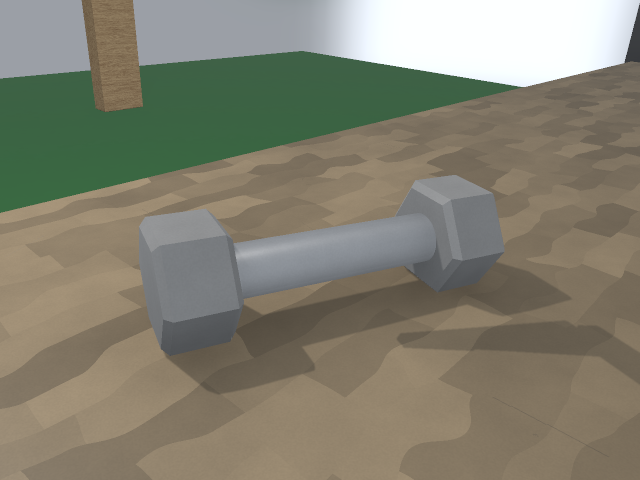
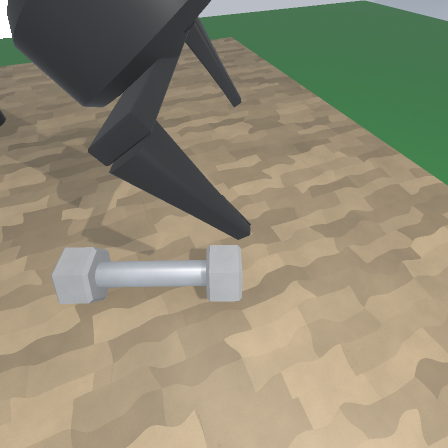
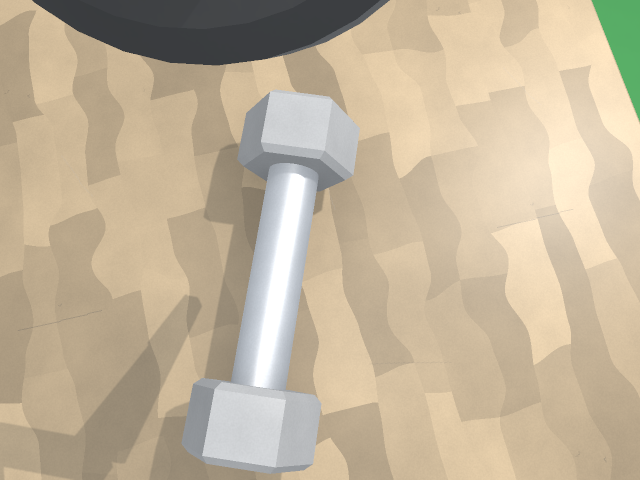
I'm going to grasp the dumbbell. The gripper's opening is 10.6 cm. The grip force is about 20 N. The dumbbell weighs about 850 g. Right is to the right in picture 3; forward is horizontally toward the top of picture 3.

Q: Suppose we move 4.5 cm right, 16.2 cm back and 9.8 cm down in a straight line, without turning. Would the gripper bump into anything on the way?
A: No
